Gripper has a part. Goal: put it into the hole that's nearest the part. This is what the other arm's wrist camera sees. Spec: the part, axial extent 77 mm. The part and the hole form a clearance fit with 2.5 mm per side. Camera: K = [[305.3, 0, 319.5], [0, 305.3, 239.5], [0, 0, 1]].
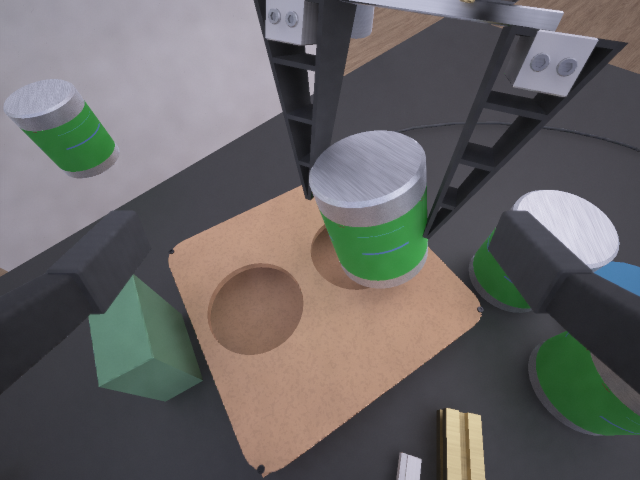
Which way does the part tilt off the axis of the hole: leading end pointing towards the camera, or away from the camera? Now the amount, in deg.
Towards, 3°
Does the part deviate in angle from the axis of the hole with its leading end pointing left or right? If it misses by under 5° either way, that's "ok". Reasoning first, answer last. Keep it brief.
Leading end at x=382, y=252
50 mm back along its center line: x=371, y=200
If it were straight, that would be at x=395, y=206
The difference has a component of 24.3 px left
At about 1.81 px/mm, that's 24.3 / 1.81 = 13.4 mm
Its back end leans asin(13.4 / 50) = 16° that way, so its leading end points right
Answer: Right
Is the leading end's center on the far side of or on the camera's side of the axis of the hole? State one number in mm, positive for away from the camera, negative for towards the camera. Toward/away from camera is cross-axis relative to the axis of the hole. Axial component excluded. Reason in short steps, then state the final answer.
Leading end at x=382, y=252, hole at x=353, y=249
Gap along the axis ≈ 13.6 mm
Pushed straight in, it lands at x=379, y=261
Its miss has a component of 6.5 px towards the camera
Scale that way ≈ 1.16 px/mm
Offset = 6.5 / 1.16 = 5.6 mm
Answer: -5.6
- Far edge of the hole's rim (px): x=361, y=216
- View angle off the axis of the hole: 31°
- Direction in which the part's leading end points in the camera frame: [0.27, 0.62, 0.74]
